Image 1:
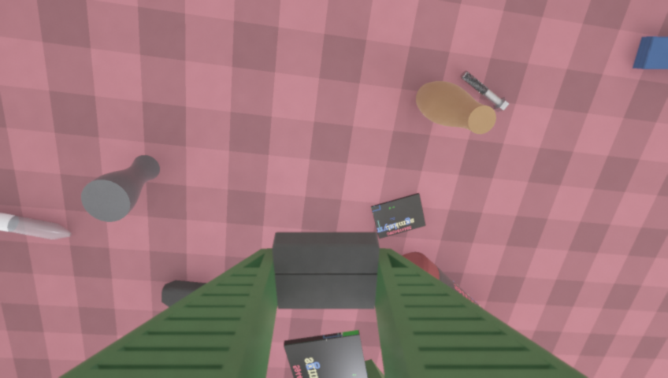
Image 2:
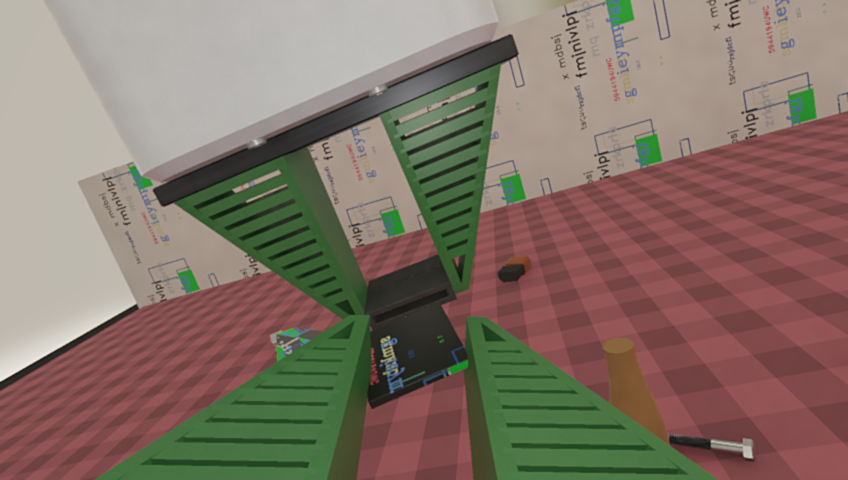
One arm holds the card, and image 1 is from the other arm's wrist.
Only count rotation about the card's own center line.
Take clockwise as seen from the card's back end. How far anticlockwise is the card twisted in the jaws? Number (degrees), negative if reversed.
21
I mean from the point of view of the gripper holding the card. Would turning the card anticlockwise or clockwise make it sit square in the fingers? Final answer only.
Clockwise
